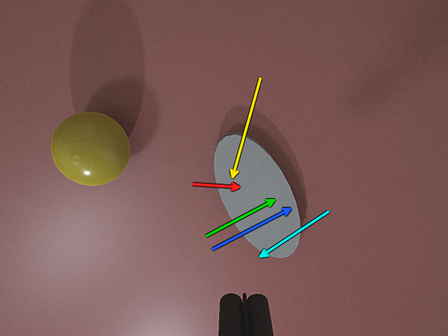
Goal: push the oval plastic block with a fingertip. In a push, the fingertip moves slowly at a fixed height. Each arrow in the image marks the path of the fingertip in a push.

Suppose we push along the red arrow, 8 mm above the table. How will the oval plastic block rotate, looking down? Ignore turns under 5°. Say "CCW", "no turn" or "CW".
CW
